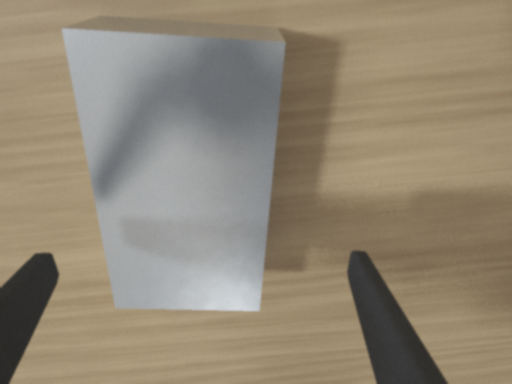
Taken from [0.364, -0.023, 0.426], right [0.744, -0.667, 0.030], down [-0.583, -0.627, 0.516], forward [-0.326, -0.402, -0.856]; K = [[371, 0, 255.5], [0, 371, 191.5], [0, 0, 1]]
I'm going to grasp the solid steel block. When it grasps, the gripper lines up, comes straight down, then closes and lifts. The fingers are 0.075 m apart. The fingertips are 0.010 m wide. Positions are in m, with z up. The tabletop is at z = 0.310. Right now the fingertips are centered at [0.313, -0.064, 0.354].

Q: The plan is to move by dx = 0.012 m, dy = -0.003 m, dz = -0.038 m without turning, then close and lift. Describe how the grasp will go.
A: A finger hits the solid steel block on the way in.
